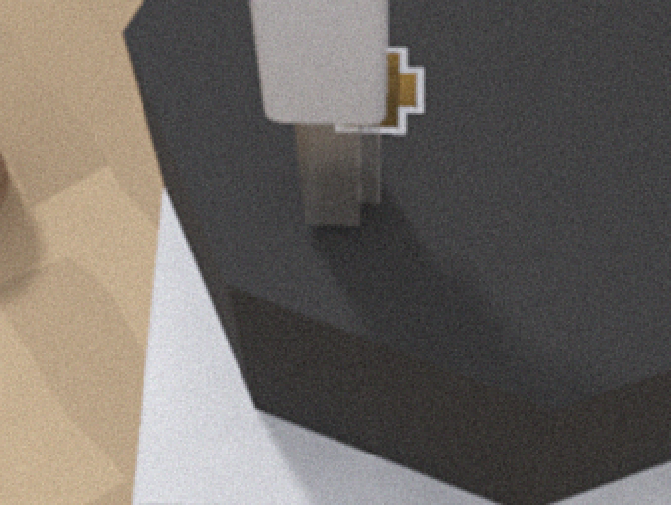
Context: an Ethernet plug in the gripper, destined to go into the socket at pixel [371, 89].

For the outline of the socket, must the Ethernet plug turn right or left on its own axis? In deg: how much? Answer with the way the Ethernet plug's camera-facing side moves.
0.0°
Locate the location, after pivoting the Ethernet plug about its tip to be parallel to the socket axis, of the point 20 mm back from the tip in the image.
(324, 26)
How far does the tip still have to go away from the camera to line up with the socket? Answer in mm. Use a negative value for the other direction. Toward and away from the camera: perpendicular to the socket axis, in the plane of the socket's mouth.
16.3
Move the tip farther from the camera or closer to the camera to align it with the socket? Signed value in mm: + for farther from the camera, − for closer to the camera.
16.3
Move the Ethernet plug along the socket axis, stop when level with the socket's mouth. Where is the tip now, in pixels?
(334, 194)
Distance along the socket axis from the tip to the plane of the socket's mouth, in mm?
1.2 mm
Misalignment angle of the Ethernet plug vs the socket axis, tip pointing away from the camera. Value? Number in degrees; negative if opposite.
0.3
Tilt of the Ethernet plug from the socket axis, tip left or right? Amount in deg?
Left, 0.2°
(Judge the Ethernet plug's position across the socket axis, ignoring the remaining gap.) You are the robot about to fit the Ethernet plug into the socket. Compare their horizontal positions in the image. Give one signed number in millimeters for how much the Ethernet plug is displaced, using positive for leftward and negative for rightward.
+5.0 mm
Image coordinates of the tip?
(334, 186)
